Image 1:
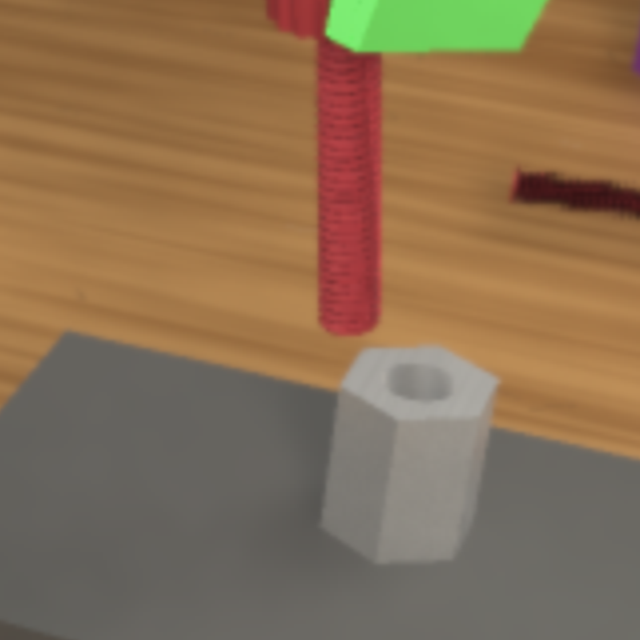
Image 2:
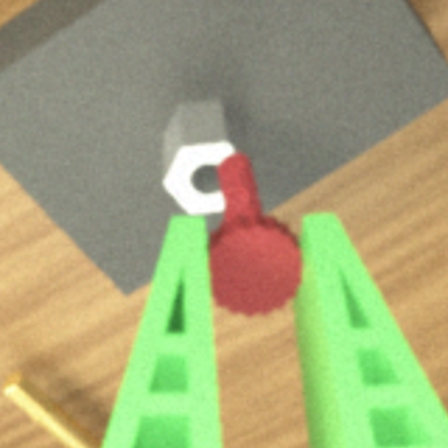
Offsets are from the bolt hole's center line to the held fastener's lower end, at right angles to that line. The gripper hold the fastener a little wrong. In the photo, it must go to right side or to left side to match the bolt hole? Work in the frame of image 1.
Right side
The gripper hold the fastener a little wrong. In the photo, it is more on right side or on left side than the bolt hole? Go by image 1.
Left side
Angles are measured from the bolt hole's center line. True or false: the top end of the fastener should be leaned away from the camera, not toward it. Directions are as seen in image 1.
True
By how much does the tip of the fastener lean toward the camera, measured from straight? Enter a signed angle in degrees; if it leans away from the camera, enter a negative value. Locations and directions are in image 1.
-6°
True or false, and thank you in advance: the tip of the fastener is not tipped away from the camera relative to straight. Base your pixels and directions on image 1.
False
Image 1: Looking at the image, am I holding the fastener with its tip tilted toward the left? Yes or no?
No
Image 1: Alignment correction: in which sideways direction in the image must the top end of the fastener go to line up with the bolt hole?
Right
